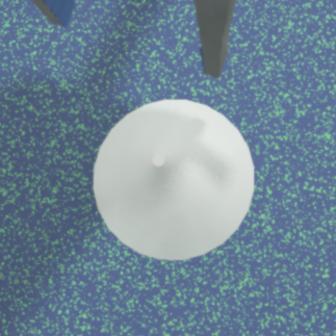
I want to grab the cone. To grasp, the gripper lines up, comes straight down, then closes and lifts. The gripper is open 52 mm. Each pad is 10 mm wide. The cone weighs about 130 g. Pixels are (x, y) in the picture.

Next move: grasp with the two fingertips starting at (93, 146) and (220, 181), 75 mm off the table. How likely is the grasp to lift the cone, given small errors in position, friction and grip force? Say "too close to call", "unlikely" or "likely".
too close to call
